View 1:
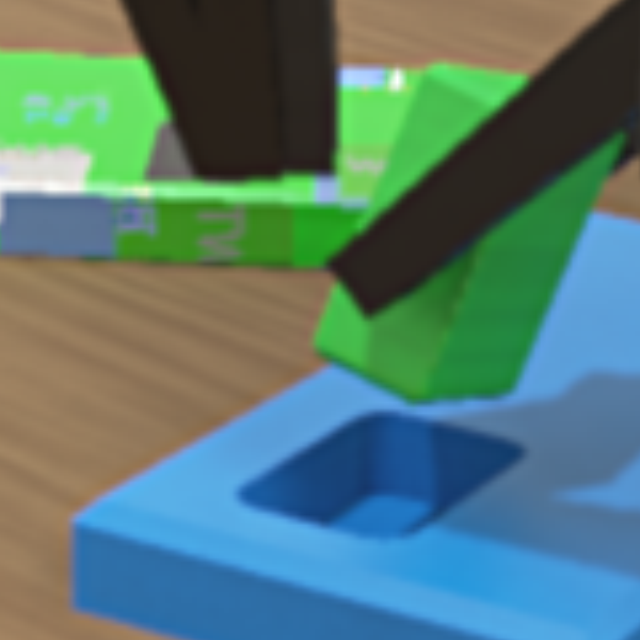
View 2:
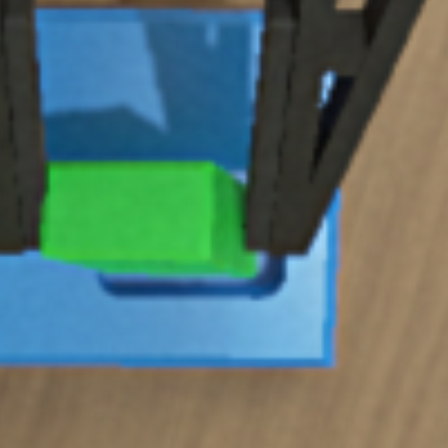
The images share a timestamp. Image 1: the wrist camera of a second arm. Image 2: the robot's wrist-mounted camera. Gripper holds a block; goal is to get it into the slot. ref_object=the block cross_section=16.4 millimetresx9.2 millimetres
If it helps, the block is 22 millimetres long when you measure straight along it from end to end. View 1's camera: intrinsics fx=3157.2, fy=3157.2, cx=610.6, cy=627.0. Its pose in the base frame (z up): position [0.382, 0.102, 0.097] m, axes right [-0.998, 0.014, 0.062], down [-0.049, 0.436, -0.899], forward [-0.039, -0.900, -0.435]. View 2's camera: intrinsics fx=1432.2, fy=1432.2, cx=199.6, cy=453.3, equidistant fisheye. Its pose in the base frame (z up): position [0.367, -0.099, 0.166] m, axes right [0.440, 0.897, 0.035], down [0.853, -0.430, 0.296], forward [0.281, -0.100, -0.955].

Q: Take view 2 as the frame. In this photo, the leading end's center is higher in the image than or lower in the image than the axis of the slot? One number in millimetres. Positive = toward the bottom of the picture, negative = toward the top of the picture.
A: -1.4

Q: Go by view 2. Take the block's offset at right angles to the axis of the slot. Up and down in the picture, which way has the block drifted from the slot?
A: Up

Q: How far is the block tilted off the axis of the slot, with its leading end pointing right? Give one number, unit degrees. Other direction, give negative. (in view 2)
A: 16

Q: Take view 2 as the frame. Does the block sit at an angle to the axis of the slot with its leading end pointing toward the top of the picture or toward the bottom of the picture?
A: Down

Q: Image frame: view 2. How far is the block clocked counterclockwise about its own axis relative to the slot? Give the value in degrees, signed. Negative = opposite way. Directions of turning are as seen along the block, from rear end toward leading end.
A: 0

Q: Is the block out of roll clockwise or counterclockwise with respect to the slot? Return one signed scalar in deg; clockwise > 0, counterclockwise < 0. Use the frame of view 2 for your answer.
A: 0
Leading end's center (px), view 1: (412, 378)
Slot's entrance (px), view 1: (384, 472)
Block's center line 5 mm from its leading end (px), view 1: (438, 314)
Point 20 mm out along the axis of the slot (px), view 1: (393, 204)
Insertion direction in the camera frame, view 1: [-0.06, 0.90, 0.43]
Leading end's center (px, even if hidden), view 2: (184, 232)
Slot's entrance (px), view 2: (192, 235)
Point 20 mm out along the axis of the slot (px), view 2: (198, 266)
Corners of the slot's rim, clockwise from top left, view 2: (95, 171), (289, 174), (286, 299), (95, 297)
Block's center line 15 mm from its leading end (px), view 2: (143, 217)
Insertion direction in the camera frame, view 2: [-0.04, -0.30, 0.95]
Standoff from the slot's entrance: 7.1 mm
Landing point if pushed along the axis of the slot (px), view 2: (182, 223)
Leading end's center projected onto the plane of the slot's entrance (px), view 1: (408, 472)
